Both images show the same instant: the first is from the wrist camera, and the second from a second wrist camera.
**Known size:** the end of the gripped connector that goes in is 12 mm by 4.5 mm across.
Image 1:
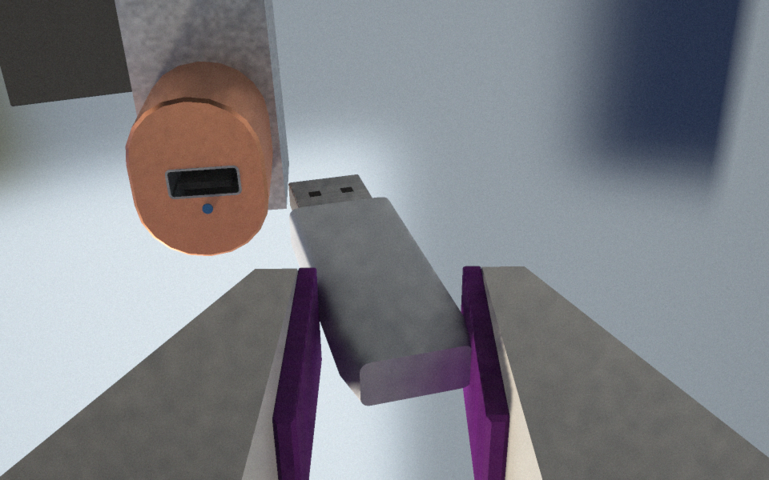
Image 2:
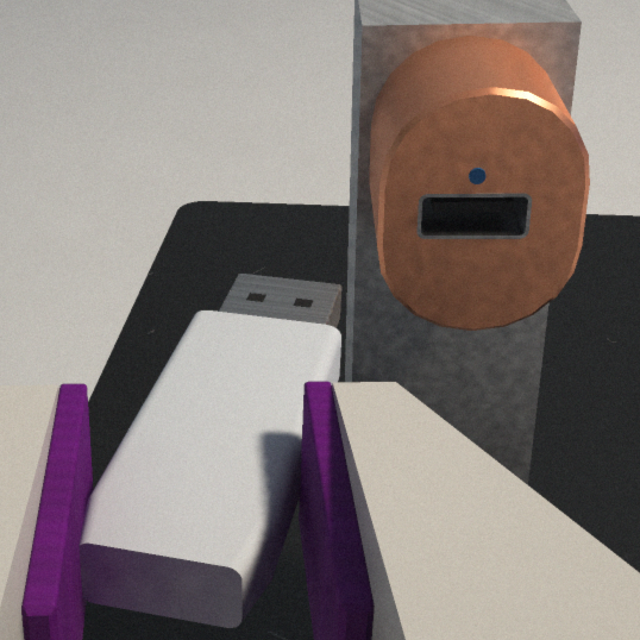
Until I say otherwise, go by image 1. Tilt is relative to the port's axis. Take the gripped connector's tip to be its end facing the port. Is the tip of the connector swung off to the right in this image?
No.
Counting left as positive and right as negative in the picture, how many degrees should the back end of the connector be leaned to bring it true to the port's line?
11°
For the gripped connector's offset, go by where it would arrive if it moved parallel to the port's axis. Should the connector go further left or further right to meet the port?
left
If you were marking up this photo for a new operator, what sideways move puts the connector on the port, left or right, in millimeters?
Left, 21 mm
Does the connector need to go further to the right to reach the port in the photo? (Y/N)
N
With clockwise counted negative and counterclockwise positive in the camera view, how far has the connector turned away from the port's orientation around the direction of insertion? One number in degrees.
-2°
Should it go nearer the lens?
No
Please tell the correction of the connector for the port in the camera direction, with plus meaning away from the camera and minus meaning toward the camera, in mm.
+8 mm
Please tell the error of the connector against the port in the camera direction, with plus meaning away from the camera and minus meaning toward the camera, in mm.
-8 mm
